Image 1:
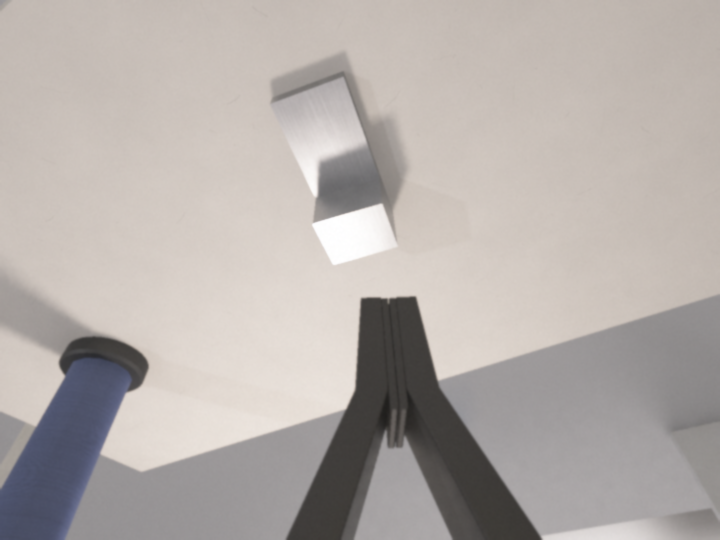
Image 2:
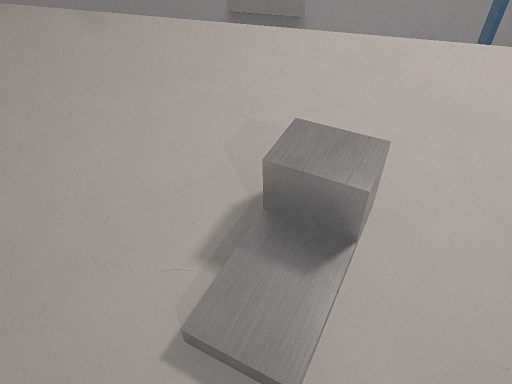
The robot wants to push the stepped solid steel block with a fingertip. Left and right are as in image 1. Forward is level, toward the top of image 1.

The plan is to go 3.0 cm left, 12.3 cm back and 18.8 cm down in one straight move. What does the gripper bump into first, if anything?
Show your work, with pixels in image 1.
Path of the gripper's tip: (387, 320) to (329, 244)
Height above the table: 21.2 cm to 2.4 cm
After 19.8 cm, a finger hits the stepped solid steel block at (333, 238).
Answer: The stepped solid steel block
